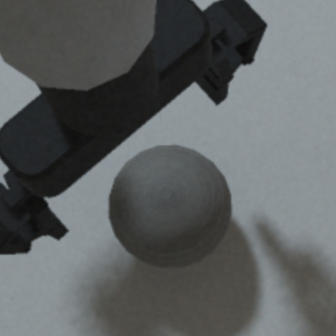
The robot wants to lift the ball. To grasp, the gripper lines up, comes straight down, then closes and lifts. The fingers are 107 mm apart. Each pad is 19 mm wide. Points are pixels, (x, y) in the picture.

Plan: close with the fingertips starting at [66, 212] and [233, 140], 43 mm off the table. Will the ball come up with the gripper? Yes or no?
Yes
